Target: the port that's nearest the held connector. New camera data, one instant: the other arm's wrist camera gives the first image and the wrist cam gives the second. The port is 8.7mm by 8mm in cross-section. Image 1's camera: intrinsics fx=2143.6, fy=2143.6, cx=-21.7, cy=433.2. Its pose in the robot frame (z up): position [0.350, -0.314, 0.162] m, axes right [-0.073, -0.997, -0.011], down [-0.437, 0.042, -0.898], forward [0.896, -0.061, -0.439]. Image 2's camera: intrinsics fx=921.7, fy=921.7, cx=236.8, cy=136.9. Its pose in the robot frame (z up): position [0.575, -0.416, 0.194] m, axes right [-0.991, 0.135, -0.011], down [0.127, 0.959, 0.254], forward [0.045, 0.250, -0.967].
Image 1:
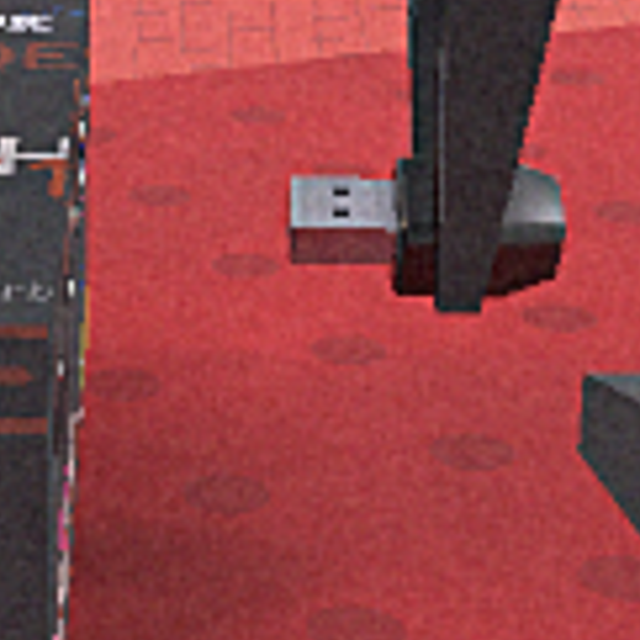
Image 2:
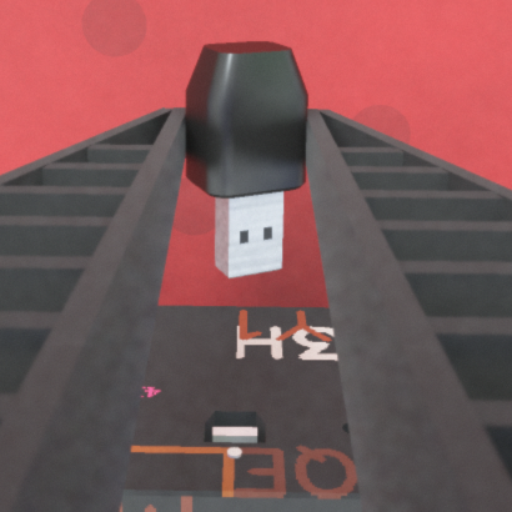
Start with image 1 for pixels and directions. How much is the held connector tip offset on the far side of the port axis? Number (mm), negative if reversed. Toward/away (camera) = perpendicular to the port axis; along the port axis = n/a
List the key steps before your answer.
Image 1: tip at [289, 224], port at [77, 210]
Image 2: tip at [243, 265], port at [235, 426]
Let g be the gap along the axis, d the offset away from image 1's camera, and s the offset downward in image 1
s ≈ 1.3 mm
In image 1 it looks 24.6 mm out along the axis: 1.0 g + 0.03 d = 24.6
In image 2 it looks 1.0 mm across the axis (right is positive): -0.94 d + 0.35 s = 1.0
Solving: g = 24.6 mm, d = -0.6 mm
Final answer: -0.6
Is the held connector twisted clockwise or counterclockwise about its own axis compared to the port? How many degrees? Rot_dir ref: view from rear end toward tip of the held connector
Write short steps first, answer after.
Across its tip, its midline runs from [288, 199] to [290, 249]
Matched to the port, that would run from [287, 212] to [291, 236]
So it's rolled about 25° counterclockwise
Final answer: counterclockwise, 25°
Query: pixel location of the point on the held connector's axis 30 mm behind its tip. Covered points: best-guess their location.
[551, 228]
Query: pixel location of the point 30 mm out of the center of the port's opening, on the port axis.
[335, 214]
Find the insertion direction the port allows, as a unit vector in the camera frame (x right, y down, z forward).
[-1.00, -0.02, 0.07]
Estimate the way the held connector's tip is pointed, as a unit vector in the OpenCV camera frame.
[-1.00, -0.02, 0.07]
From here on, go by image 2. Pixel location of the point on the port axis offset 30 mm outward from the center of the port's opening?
[237, 231]
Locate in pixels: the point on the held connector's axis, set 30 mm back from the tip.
[247, 50]
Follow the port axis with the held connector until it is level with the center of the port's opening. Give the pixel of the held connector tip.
[241, 422]
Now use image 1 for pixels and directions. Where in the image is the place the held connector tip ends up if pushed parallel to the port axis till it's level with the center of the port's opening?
[77, 221]
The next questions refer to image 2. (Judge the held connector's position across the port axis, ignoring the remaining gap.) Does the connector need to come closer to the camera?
Yes.
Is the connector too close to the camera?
No.
